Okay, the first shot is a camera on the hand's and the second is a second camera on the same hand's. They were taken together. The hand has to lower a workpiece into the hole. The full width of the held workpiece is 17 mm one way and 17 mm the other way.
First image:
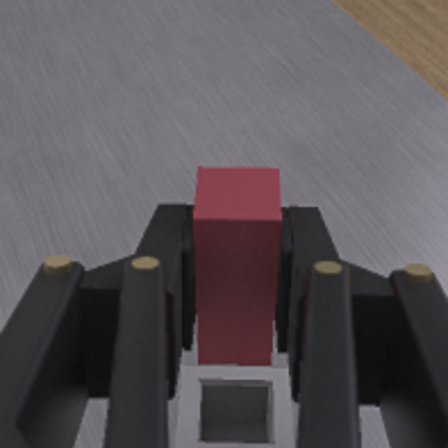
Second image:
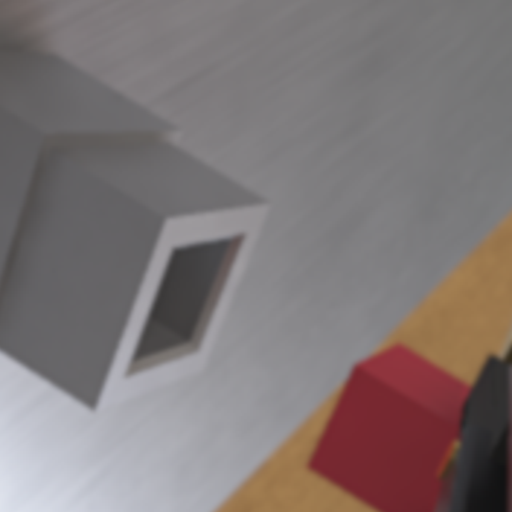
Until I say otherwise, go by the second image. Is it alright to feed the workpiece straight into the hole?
Yes. It's lined up and straight, so push it straight in.
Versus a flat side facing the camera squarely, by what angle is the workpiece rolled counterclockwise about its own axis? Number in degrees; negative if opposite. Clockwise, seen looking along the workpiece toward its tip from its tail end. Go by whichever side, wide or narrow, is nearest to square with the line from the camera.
23
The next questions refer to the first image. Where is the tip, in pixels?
[235, 338]
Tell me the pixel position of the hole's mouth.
[234, 410]
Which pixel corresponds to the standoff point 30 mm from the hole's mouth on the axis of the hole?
[236, 335]
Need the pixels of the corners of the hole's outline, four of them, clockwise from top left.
[201, 382], [268, 383], [269, 440], [198, 438]
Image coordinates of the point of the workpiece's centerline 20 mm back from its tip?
[236, 278]
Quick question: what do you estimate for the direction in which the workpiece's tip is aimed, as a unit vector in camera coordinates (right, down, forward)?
[0.01, 0.71, 0.70]
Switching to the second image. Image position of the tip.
[353, 403]
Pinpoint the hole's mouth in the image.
[186, 303]
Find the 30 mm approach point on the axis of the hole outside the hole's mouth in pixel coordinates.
[359, 410]
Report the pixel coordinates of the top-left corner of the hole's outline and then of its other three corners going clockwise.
[174, 253], [239, 240], [197, 346], [130, 369]
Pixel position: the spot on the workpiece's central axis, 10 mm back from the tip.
[411, 439]
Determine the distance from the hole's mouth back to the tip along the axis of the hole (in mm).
29
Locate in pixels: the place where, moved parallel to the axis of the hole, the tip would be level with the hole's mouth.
[188, 301]
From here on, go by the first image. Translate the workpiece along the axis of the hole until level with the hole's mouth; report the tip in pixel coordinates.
[233, 409]
